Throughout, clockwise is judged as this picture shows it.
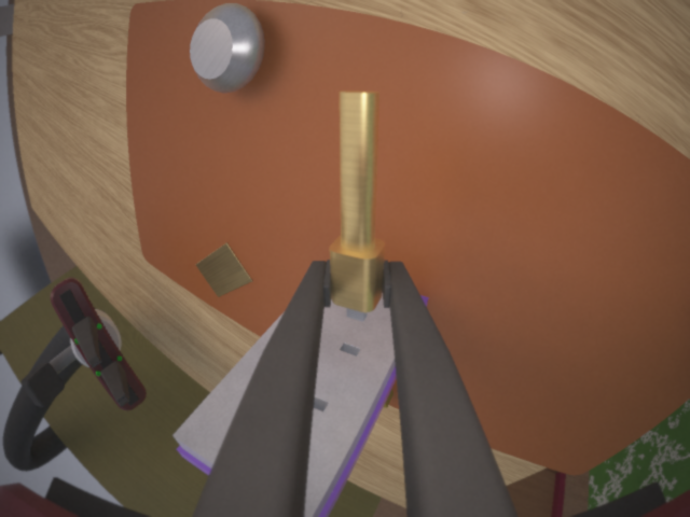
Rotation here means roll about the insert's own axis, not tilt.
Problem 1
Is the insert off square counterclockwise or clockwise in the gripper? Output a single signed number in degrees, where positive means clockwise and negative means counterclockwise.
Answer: 22
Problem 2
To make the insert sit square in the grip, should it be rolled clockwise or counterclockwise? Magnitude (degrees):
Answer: 22° counterclockwise
